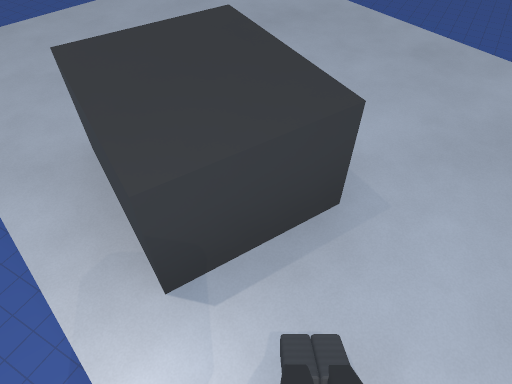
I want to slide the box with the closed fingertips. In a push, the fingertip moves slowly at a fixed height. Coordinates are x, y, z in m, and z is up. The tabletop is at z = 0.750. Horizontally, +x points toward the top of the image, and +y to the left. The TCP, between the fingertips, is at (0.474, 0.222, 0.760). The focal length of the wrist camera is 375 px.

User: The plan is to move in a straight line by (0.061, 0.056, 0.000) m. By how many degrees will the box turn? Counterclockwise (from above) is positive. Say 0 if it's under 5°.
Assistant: -27

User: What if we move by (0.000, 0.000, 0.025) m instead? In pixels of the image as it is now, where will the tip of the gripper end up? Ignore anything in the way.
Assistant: (320, 309)

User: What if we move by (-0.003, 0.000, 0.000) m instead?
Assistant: (310, 353)

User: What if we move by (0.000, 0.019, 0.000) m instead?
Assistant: (247, 344)

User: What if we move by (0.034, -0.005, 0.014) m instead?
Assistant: (318, 227)
